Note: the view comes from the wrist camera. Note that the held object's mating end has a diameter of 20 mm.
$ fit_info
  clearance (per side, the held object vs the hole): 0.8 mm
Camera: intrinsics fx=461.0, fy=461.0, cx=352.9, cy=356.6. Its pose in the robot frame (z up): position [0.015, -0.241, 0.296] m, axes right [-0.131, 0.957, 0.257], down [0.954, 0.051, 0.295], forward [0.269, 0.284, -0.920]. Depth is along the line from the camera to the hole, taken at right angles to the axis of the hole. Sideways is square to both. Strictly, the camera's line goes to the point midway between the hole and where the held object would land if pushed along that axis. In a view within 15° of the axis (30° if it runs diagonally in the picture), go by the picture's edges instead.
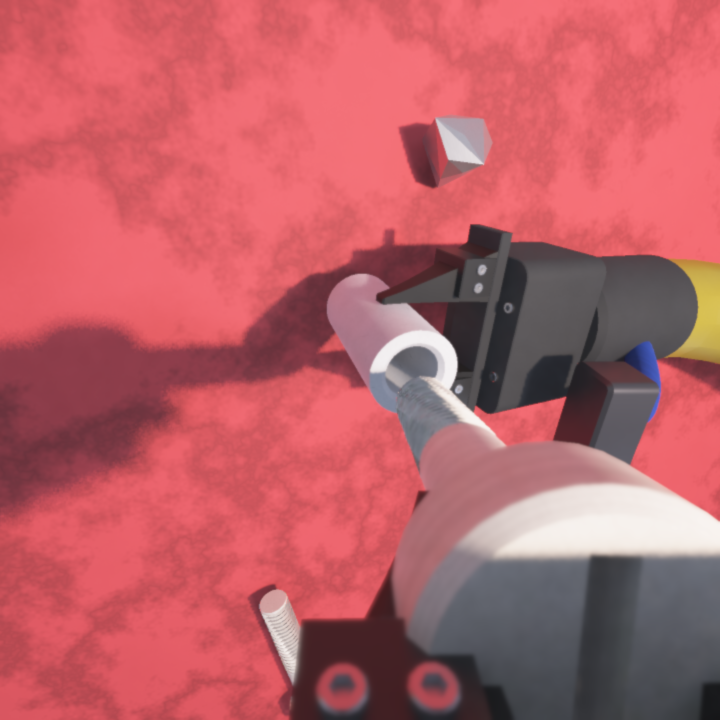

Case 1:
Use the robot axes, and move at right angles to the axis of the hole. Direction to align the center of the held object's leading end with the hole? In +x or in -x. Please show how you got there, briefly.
Move right ≈ 3.9 mm, along [-0.71, 0.70, 0.09]
Move away from the camera ≈ -2.1 mm, along [0.69, 0.71, -0.11]
x: 3.9 × -0.71 + -2.1 × 0.69 = -4.2 mm
Answer: -x
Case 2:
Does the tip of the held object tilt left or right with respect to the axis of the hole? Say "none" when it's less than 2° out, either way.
none
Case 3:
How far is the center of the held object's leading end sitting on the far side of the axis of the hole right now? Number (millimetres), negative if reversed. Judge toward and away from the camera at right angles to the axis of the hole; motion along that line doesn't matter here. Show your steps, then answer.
Tip at (422, 403), hole at (413, 374)
Gap along the axis ≈ 14.2 mm
Pushed straight in, it lands at (408, 384)
Its miss has a component of 4.6 px away from the camera
Scale that way ≈ 2.15 px/mm
Offset = 4.6 / 2.15 = 2.1 mm
Answer: +2.1
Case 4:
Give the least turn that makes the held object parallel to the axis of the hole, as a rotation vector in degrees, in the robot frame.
[-17, 16, 2]
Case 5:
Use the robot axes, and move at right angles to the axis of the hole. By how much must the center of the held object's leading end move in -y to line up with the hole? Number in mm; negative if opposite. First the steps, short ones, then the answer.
Move right ≈ 3.9 mm, along [-0.71, 0.70, 0.09]
Move away from the camera ≈ -2.1 mm, along [0.69, 0.71, -0.11]
y: 3.9 × 0.7 + -2.1 × 0.71 = 1.2 mm
Answer: -1.2
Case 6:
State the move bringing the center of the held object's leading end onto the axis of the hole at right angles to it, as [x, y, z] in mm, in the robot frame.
[-4.2, 1.2, 0.6]
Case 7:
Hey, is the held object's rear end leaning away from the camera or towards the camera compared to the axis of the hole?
towards
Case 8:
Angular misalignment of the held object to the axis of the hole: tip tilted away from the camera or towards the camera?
away
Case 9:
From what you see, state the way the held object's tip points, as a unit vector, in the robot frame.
[0.15, 0.28, -0.95]
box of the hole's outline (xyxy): [386, 348, 440, 398]
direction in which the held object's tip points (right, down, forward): [0.00, -0.13, 0.99]
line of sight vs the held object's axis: 15°
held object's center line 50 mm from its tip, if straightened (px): (496, 501)
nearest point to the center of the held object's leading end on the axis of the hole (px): (428, 392)
